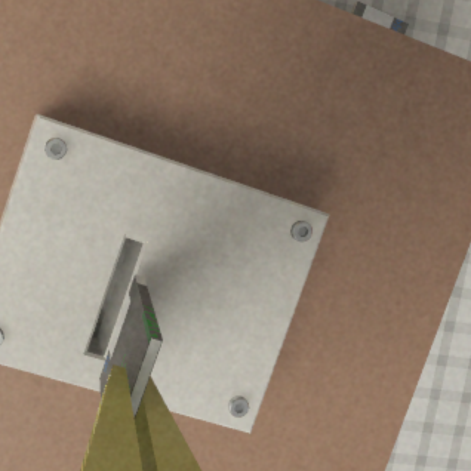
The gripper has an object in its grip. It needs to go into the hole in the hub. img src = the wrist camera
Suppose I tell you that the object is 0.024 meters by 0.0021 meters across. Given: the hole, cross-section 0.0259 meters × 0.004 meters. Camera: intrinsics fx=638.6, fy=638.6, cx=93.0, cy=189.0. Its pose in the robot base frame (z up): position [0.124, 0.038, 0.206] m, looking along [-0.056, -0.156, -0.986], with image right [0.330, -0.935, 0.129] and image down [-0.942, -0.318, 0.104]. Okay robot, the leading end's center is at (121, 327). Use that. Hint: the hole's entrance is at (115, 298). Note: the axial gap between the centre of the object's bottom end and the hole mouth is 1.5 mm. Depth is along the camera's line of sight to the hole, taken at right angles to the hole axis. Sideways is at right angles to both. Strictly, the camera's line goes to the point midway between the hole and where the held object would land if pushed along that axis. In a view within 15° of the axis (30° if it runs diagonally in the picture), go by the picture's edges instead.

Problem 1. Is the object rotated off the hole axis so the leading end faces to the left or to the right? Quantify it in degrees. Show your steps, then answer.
Leading end at (121, 327)
30 mm back along its center line: (132, 399)
If it were straight, that would be at (153, 385)
The difference has a component of 25.0 px to the left
At about 6.11 px/mm, that's 25.0 / 6.11 = 4.1 mm
Its rear end leans asin(4.1 / 30) = 8° that way, so its leading end points to the right
Answer: 8° right

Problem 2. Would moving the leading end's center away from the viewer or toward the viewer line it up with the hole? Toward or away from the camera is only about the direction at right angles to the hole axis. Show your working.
Leading end at (121, 327), hole at (115, 298)
Gap along the axis ≈ 1.5 mm
Pushed straight in, it lands at (120, 325)
Its miss has a component of 26.1 px away from the viewer
Scale that way ≈ 4.52 px/mm
Offset = 26.1 / 4.52 = 5.8 mm
Answer: toward

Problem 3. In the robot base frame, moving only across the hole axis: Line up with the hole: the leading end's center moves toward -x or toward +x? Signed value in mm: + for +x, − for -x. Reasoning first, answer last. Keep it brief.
Move to the right ≈ 2.0 mm, along [0.75, -0.66, 0.00]
Move away from the viewer ≈ -5.8 mm, along [-0.66, -0.75, 0.00]
x: 2.0 × 0.75 + -5.8 × -0.66 = 5.3 mm
Answer: 5.3

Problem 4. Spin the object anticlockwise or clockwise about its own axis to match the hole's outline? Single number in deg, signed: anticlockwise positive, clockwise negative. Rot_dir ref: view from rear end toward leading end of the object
-1

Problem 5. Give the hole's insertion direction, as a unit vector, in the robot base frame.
[0.00, 0.00, -1.00]

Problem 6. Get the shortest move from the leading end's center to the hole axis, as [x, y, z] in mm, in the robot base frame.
[5.3, 3.0, 0.0]

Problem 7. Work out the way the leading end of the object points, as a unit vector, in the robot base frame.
[0.11, -0.08, -0.99]
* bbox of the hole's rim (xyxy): [87, 238, 143, 357]
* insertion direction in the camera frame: [-0.13, -0.10, 0.99]
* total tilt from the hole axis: 8°
